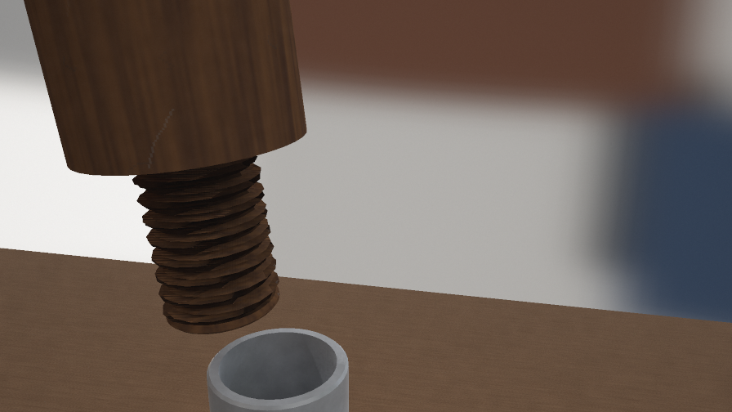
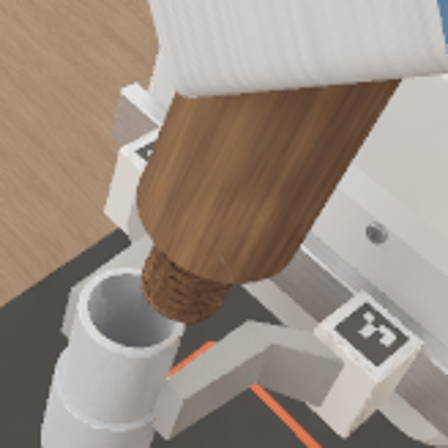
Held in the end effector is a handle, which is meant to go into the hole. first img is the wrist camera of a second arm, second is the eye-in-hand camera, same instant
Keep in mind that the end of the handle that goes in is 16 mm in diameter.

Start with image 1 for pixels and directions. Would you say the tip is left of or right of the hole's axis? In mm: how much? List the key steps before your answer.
Tip at [224, 305], hole at [278, 362]
Gap along the axis ≈ 11.1 mm
Pushed straight in, it lands at [230, 375]
Its miss has a component of 49.2 px left
Scale that way ≈ 6.98 px/mm
Offset = 49.2 / 6.98 = 7.0 mm
Answer: left, 7.0 mm
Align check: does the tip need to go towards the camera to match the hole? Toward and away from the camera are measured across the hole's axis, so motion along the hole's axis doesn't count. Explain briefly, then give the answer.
Image 1: tip at [224, 305], hole at [278, 362]
Image 2: tip at [180, 288], hole at [133, 309]
Let g be the gap along the axis, d the offset away from image 1's camera, and s the offset to the right in image 1
s ≈ -7.1 mm
In image 1 it looks 8.2 mm out along the axis: 0.84 g + 0.55 d + 0.03 s = 8.2
In image 2 it looks 6.1 mm out along the axis: 0.62 g - 0.73 d + 0.28 s = 6.1
Solving: g = 11.1 mm, d = -1.7 mm
Answer: no
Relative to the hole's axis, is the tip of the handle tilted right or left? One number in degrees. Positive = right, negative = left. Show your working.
Tip at [224, 305]
30 mm back along its center line: [181, 86]
If it were straight, that would be at [206, 84]
The difference has a component of 24.4 px left
At about 8.56 px/mm, that's 24.4 / 8.56 = 2.9 mm
Its back end leans asin(2.9 / 30) = 6° that way, so its tip points right
Answer: 6
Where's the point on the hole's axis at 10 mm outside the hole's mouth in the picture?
[275, 302]
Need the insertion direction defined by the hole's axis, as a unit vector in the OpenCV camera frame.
[0.00, 0.95, 0.31]
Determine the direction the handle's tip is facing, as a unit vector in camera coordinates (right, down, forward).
[0.09, 0.94, 0.32]
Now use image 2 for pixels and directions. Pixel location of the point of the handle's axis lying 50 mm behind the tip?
[276, 100]
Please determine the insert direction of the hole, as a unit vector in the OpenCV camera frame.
[-0.20, 0.69, 0.69]
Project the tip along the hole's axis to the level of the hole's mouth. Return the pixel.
[168, 324]
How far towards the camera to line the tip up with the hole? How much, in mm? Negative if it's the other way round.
-0.8
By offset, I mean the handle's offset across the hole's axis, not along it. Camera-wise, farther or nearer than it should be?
Nearer
